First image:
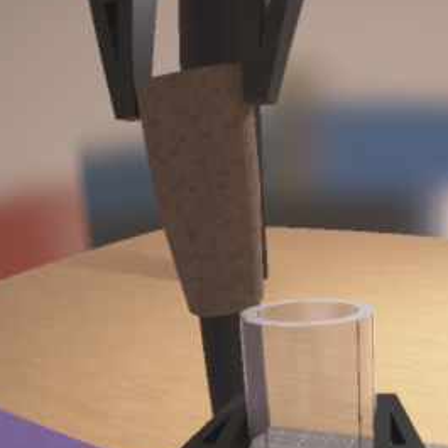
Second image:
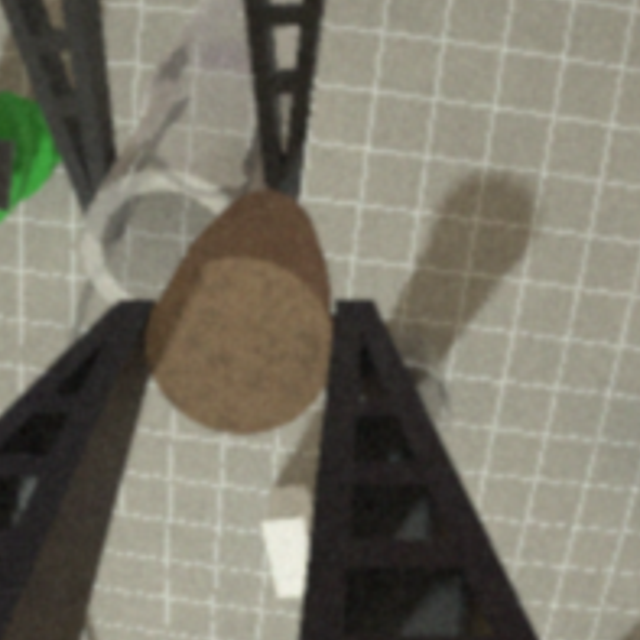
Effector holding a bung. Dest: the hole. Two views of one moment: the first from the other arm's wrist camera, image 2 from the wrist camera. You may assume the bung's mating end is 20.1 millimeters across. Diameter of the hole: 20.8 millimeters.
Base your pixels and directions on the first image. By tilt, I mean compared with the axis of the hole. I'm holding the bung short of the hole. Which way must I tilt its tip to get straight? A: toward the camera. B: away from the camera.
A
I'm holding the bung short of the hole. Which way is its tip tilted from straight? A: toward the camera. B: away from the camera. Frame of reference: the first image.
B
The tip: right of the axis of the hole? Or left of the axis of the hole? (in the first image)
left
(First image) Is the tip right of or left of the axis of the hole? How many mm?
16.3 mm left
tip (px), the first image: (226, 301)
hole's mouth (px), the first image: (307, 310)
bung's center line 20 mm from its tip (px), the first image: (209, 205)
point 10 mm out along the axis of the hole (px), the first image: (305, 261)
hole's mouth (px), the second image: (165, 250)
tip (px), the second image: (265, 240)
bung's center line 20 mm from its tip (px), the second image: (255, 279)
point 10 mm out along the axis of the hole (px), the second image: (153, 280)
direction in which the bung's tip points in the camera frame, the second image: [-0.03, -0.34, 0.94]
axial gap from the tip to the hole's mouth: 2.6 mm
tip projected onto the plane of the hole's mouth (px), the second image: (266, 232)
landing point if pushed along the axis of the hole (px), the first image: (227, 314)
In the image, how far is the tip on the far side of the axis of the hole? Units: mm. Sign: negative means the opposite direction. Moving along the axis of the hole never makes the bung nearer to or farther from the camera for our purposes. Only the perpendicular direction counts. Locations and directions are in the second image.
-8.4
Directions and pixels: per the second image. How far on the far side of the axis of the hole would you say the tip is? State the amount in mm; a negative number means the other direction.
-8.4
